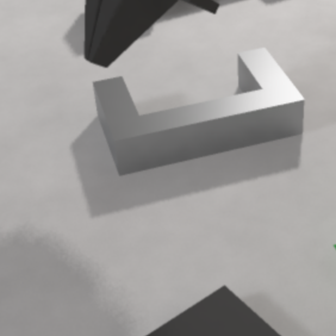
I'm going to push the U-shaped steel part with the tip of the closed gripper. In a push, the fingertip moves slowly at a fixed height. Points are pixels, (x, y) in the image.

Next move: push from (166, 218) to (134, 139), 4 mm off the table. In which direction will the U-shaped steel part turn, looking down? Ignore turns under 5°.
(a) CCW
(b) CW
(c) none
b
